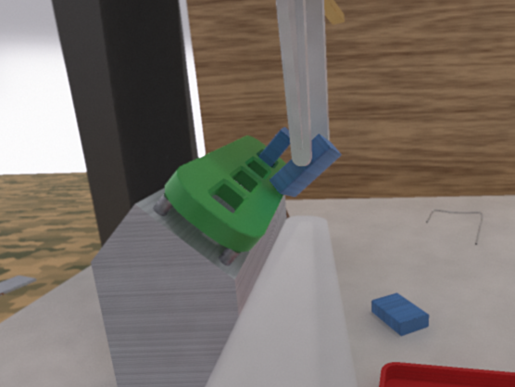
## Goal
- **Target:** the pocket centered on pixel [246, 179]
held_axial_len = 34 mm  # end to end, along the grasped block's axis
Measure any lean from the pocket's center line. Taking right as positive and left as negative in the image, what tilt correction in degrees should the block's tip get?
7°
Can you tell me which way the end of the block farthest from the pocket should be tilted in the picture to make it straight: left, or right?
Left
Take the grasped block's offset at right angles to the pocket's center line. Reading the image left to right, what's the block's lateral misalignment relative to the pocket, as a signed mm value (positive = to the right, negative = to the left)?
+16 mm
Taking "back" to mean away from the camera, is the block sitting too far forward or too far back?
too far back
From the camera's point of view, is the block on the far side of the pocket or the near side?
The far side
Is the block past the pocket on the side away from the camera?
Yes
